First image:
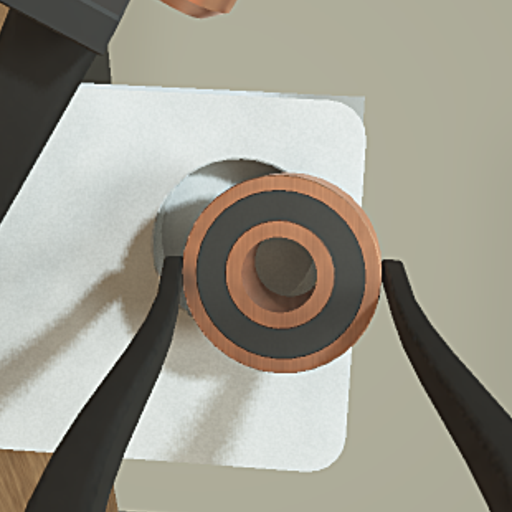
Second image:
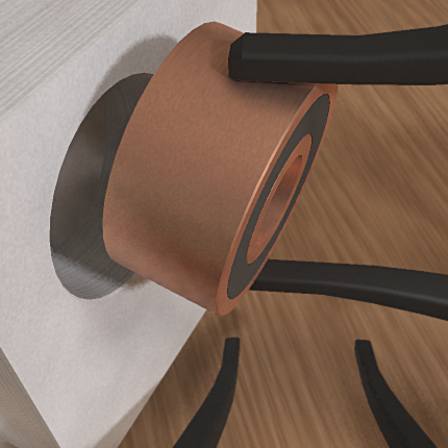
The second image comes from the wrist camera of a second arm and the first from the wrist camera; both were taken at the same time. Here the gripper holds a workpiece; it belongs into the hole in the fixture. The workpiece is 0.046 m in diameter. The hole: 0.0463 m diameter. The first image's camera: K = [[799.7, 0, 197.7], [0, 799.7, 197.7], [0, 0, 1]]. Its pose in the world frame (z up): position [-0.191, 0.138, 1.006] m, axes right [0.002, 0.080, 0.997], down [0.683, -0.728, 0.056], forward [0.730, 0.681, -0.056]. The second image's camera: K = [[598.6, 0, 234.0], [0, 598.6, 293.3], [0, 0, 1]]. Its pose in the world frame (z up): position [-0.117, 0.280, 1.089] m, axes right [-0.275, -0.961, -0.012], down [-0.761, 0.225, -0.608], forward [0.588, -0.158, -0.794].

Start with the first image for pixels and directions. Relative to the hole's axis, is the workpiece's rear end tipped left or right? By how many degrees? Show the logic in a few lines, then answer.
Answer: Leading end at (289, 262)
20 mm back along its center line: (279, 274)
If it were straight, that would be at (293, 276)
The difference has a component of 13.9 px left
At about 4.36 px/mm, that's 13.9 / 4.36 = 3.2 mm
Its rear end leans asin(3.2 / 20) = 9° that way, so its leading end points right
=> Left, 9°
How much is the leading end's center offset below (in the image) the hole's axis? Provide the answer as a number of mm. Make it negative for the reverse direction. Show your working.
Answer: Leading end at (289, 262), hole at (238, 244)
Gap along the axis ≈ 11.4 mm
Pushed straight in, it lands at (286, 255)
Its miss has a component of 10.7 px down in the image
Scale that way ≈ 3.68 px/mm
Offset = 10.7 / 3.68 = 2.9 mm
=> 2.9
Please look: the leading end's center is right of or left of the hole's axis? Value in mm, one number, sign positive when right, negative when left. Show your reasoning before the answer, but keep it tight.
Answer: Leading end at (289, 262), hole at (238, 244)
Gap along the axis ≈ 11.4 mm
Pushed straight in, it lands at (286, 255)
Its miss has a component of 48.6 px right
Scale that way ≈ 3.72 px/mm
Offset = 48.6 / 3.72 = 13.1 mm
=> 13.1
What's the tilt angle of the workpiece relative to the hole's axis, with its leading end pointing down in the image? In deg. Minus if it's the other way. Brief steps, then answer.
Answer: Leading end at (289, 262)
20 mm back along its center line: (279, 274)
If it were straight, that would be at (293, 276)
The difference has a component of 1.8 px up in the image
At about 4.3 px/mm, that's 1.8 / 4.3 = 0.4 mm
Its rear end leans asin(0.4 / 20) = 1° that way, so its leading end points down in the image
=> 1
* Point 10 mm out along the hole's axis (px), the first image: (237, 249)
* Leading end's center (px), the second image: (175, 151)
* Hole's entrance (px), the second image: (126, 193)
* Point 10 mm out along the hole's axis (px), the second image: (169, 208)
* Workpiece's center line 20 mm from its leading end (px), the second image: (272, 197)
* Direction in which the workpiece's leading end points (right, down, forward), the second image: [-0.88, -0.45, 0.16]
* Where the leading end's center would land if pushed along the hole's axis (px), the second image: (122, 134)
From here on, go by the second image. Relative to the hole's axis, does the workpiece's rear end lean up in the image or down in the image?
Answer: Down
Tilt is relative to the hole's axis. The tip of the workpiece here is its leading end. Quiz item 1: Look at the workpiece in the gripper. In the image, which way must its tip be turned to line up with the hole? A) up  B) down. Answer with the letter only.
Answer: B
